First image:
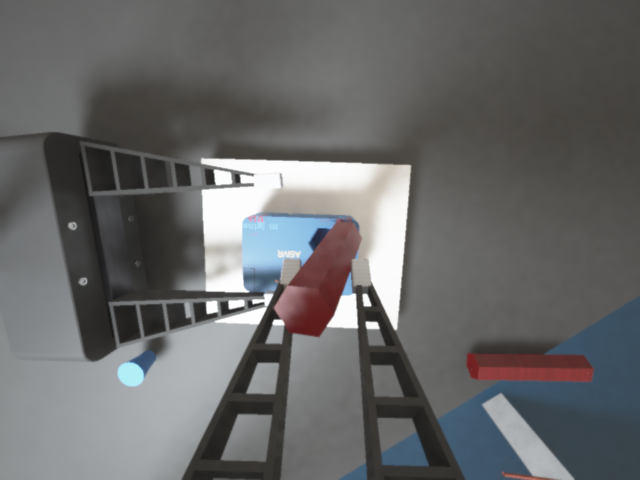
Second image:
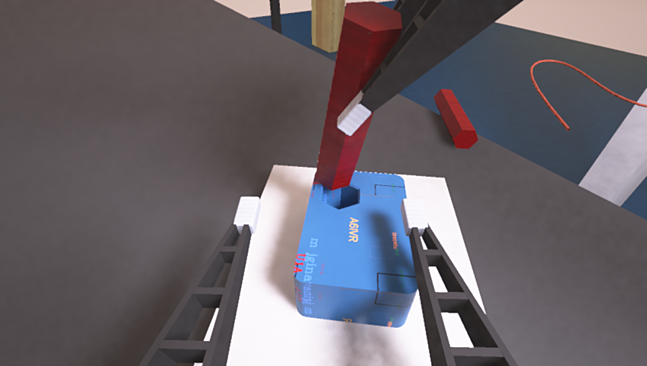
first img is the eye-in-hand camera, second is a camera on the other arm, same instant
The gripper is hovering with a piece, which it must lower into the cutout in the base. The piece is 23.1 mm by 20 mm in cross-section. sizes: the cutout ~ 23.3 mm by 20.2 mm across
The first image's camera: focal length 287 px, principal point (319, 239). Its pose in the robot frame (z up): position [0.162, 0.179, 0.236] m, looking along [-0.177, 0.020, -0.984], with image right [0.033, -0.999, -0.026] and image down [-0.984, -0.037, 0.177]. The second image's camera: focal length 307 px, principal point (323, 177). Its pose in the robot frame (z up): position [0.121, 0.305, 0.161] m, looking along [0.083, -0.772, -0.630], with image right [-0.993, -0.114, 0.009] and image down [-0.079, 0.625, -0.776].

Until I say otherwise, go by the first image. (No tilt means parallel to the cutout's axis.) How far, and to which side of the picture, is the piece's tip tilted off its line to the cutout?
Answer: 13° to the right

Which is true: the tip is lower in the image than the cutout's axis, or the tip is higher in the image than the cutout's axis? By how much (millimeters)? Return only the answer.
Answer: Higher, 4.9 mm

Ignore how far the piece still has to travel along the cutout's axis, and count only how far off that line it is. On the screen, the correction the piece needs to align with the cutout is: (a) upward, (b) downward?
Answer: (b) downward

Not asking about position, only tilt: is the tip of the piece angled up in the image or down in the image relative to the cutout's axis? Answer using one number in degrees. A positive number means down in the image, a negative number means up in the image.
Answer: -8

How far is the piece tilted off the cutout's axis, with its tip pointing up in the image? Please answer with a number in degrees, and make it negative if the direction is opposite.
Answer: 8
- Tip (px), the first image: (344, 237)
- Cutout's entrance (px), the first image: (326, 243)
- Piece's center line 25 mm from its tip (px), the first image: (337, 250)
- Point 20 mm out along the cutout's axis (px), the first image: (326, 249)
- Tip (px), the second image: (332, 174)
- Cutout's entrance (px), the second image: (340, 193)
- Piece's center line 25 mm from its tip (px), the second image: (340, 145)
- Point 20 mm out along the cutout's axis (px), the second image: (342, 165)
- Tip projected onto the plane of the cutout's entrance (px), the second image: (332, 179)
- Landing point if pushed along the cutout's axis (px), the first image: (344, 236)

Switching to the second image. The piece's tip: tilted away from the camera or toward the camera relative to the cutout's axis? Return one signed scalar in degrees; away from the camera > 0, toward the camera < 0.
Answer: 13

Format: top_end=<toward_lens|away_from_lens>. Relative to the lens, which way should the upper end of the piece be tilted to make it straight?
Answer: top_end=away_from_lens
